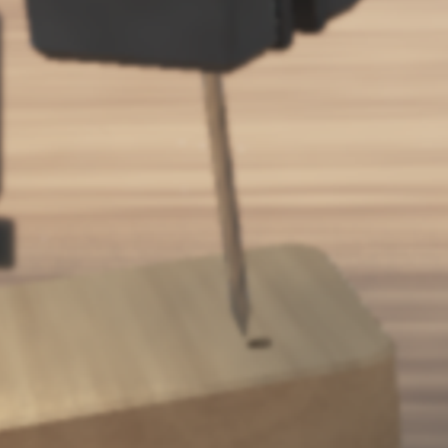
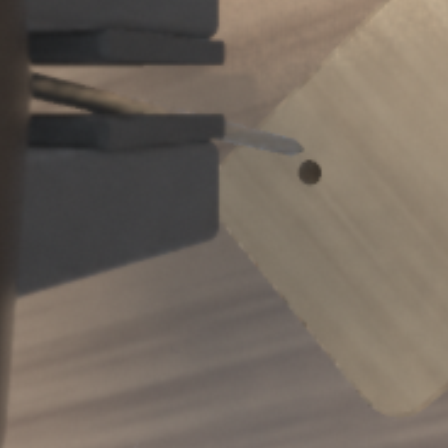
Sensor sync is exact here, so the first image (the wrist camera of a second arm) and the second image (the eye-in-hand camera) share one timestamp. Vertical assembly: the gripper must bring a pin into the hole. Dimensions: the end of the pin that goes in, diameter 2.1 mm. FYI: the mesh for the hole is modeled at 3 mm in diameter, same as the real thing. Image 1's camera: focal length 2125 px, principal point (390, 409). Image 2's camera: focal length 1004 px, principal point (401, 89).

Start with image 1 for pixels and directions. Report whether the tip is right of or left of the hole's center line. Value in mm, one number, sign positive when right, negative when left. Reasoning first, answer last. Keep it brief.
Tip at (244, 336), hole at (260, 343)
Gap along the axis ≈ 1.9 mm
Pushed straight in, it lands at (246, 353)
Its miss has a component of 15.1 px left
Scale that way ≈ 9.66 px/mm
Offset = 15.1 / 9.66 = 1.6 mm
Answer: -1.6
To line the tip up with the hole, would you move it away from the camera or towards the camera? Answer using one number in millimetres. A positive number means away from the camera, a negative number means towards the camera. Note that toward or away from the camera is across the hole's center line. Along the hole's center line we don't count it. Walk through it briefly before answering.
Image 1: tip at (244, 336), hole at (260, 343)
Image 2: tip at (303, 150), hole at (309, 172)
Let g be the gap along the axis, d the offset away from image 1's camera, and s the offset to the right in image 1
s ≈ -1.6 mm
In image 1 it looks 0.9 mm out along the axis: 0.93 g + 0.38 d = 0.9
In image 2 it looks -2.8 mm across the axis (down is positive): 0.94 d + 0.35 s = -2.8
Solving: g = 1.9 mm, d = -2.4 mm
Answer: 2.4
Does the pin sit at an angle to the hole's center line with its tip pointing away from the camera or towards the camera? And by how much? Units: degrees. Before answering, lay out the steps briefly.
If it were straight, the pin would be seen about 68° from end-on
It's seen about 57° from end-on
Its rear end leans 68 - 57 = 11° towards the camera, so its tip points away from the camera
Answer: 11° away
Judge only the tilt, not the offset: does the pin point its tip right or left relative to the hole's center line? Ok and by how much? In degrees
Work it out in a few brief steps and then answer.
Tip at (244, 336)
20 mm back along its center line: (222, 165)
If it were straight, that would be at (225, 149)
The difference has a component of 3.7 px left
At about 10.21 px/mm, that's 3.7 / 10.21 = 0.4 mm
Its rear end leans asin(0.4 / 20) = 1° that way, so its tip points right
Answer: 1° right
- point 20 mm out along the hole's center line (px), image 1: (242, 159)
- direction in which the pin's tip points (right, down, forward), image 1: [0.06, 0.81, 0.58]
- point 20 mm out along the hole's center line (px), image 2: (232, 188)
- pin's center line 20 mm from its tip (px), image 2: (210, 127)
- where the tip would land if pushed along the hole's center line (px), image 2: (310, 149)
